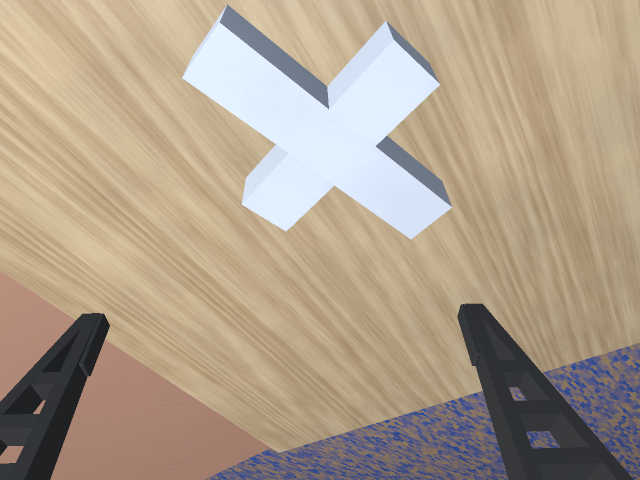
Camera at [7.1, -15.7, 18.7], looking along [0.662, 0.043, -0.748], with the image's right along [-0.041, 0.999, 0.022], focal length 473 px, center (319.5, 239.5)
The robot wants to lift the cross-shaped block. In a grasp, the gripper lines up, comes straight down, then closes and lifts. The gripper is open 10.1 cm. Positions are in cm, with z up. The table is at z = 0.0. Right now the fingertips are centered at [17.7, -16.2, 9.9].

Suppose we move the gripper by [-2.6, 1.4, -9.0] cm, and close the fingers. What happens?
It's held firmly, and lifts cleanly.

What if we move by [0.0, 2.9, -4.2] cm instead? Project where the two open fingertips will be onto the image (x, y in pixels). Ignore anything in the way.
[226, 226] and [508, 219]

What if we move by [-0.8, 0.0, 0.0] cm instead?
[100, 301] and [465, 291]

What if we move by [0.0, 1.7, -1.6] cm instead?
[177, 280] and [498, 272]

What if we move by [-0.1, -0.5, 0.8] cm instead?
[77, 340] and [446, 330]

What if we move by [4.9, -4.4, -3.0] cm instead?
[50, 336] and [303, 329]

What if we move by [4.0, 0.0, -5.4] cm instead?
[170, 279] and [406, 273]
